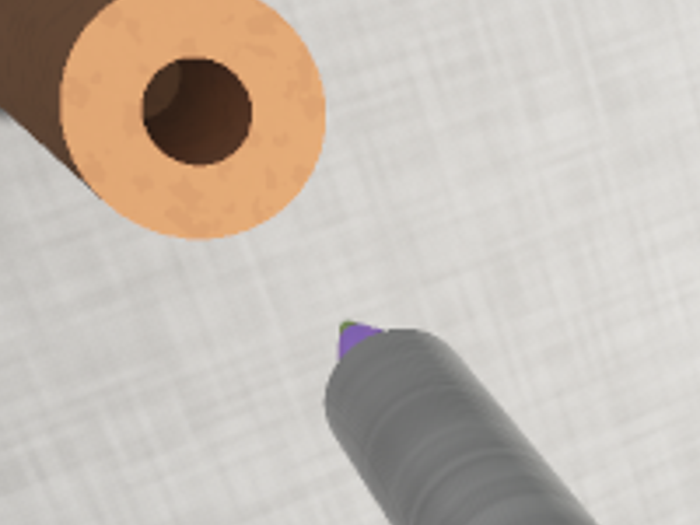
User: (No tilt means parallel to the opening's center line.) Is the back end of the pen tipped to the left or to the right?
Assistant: left

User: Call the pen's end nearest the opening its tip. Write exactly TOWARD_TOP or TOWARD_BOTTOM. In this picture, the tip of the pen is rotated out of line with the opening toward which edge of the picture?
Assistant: TOWARD_TOP

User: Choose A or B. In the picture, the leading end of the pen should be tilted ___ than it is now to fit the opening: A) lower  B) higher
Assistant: A

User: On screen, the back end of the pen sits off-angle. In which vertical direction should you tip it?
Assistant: Up

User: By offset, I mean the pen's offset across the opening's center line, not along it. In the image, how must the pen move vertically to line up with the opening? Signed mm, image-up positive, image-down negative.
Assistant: +5.5 mm

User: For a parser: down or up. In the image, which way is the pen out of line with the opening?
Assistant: down

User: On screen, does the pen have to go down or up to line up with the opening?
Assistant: Up

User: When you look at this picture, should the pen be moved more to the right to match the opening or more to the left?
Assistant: right

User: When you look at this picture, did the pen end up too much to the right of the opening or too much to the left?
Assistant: left

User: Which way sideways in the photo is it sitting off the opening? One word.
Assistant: left
